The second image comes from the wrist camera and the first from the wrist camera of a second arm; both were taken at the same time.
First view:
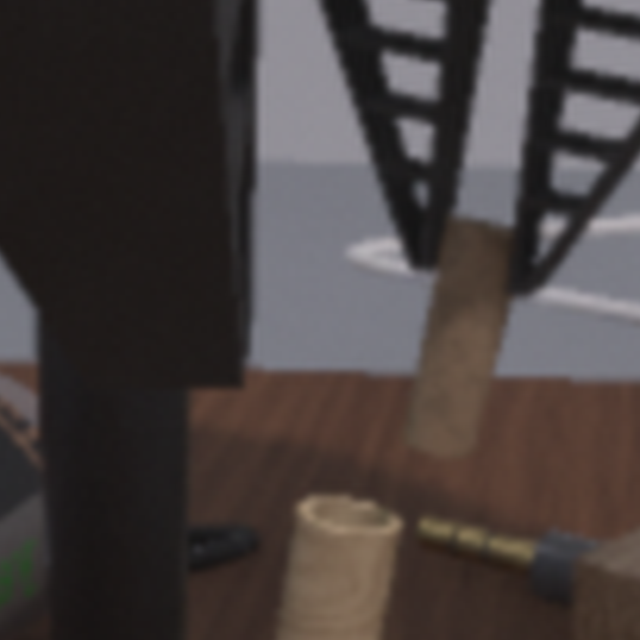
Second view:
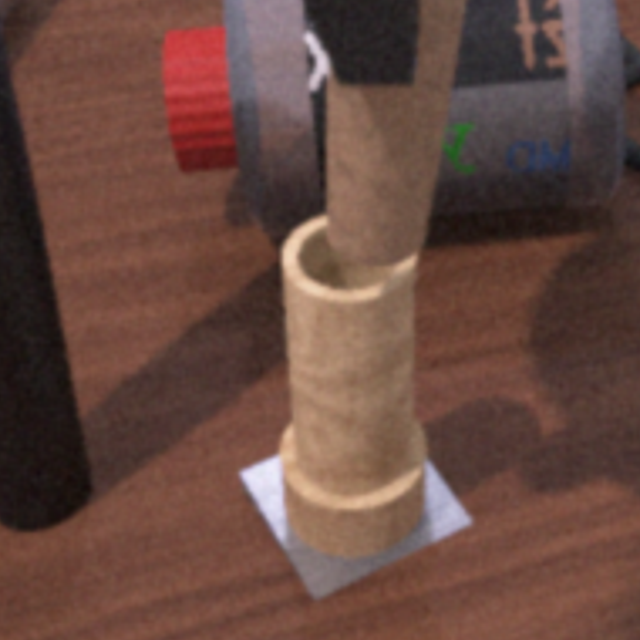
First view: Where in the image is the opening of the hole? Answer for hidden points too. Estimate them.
[349, 516]
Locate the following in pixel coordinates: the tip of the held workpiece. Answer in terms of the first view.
[437, 447]
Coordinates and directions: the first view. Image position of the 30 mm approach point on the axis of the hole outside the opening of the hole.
[383, 324]
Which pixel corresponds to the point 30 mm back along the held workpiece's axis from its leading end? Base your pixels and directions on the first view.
[482, 253]
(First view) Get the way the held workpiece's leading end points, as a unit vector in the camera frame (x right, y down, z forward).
[-0.22, 0.97, 0.09]
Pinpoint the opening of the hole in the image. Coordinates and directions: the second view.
[349, 254]
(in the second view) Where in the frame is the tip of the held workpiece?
[375, 232]
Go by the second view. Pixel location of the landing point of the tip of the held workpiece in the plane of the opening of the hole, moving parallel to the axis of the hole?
[376, 318]
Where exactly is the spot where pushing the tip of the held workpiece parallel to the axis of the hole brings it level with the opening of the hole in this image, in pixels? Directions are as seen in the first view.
[422, 528]
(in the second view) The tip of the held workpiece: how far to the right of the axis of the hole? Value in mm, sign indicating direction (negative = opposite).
3.0
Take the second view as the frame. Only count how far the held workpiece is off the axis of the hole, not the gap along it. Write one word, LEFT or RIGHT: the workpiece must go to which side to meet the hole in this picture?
LEFT
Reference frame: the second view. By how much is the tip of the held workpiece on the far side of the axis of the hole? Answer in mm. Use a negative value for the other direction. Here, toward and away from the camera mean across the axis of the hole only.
-10.7
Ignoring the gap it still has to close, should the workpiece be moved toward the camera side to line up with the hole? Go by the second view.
No
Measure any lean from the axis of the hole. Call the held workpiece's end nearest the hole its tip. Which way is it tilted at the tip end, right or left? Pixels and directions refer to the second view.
left
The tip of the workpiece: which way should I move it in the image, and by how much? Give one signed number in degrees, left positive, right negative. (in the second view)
-4°
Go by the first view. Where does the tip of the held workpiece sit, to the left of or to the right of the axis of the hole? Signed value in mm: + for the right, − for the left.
11.1
